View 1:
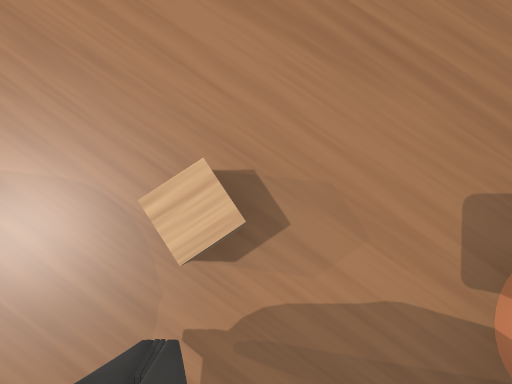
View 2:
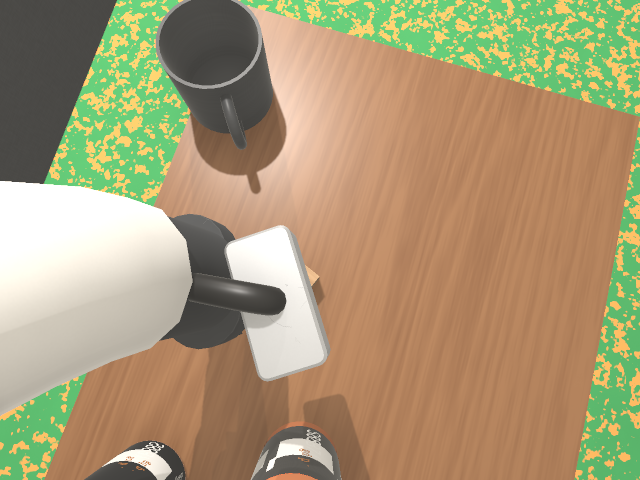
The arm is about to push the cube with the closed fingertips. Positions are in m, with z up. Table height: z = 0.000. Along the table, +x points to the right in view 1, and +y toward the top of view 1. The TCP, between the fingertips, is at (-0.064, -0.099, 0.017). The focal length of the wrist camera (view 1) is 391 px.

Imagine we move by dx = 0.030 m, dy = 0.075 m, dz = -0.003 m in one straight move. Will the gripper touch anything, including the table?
Yes.

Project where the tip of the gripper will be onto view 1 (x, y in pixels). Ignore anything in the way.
(246, 141)

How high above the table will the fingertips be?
0.014 m
